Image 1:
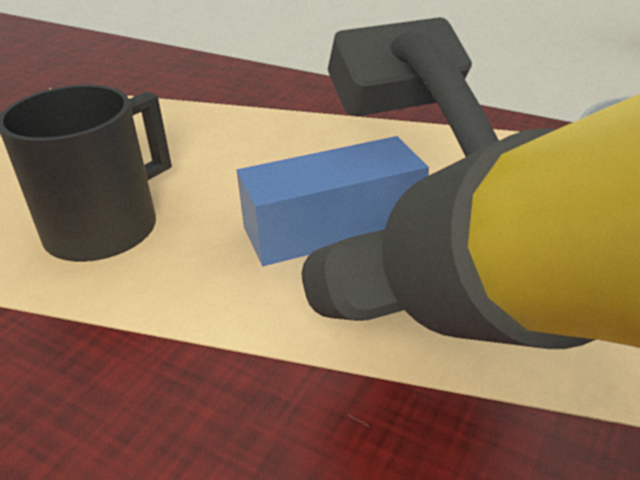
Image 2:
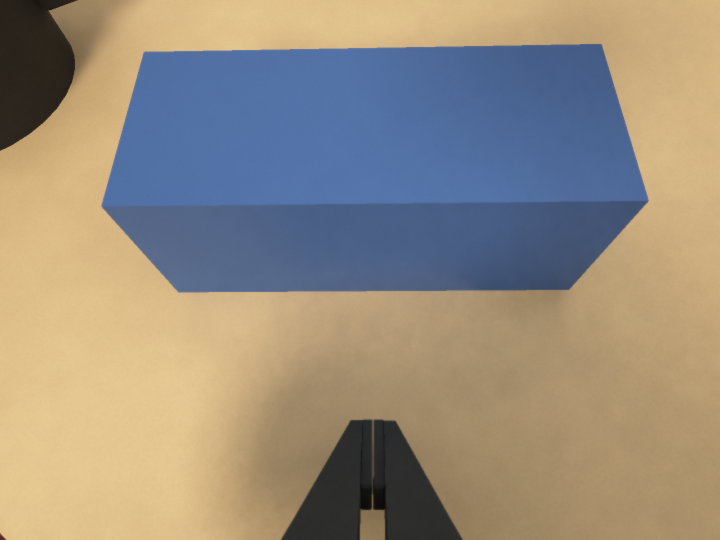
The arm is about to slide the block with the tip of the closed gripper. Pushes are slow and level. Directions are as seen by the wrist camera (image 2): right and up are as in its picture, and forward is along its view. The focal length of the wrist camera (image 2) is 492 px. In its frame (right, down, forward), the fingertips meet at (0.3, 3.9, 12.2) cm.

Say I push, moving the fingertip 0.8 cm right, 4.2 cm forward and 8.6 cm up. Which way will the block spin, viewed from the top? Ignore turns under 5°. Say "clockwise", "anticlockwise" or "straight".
anticlockwise

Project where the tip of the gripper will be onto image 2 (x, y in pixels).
(393, 128)
